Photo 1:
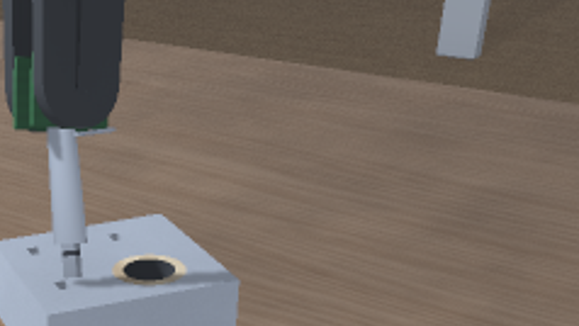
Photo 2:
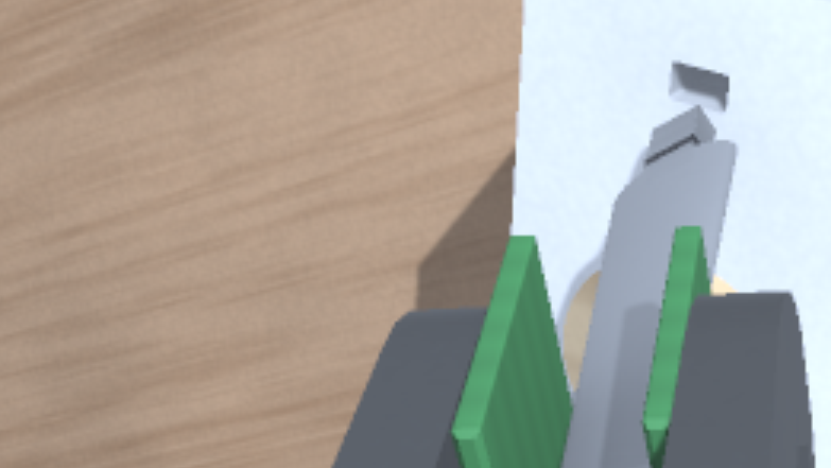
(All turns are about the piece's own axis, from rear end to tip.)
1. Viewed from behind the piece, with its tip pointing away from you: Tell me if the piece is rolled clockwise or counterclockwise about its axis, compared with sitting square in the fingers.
counterclockwise
